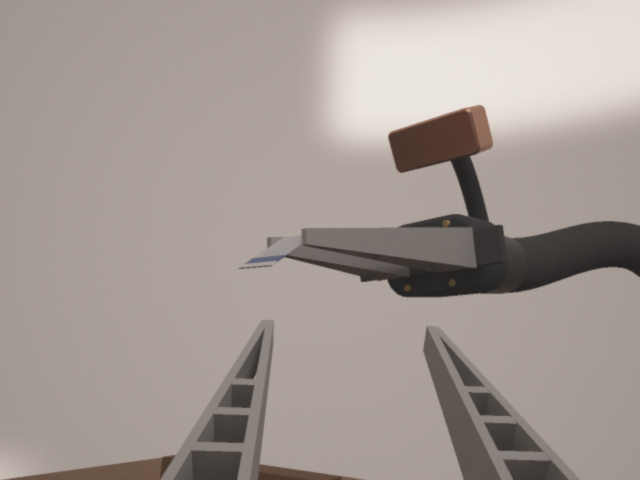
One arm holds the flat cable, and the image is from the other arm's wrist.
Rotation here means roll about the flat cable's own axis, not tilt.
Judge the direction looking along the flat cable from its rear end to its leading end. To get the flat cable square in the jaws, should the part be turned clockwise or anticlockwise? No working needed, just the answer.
Clockwise

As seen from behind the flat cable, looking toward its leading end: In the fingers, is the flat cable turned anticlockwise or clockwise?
Anticlockwise
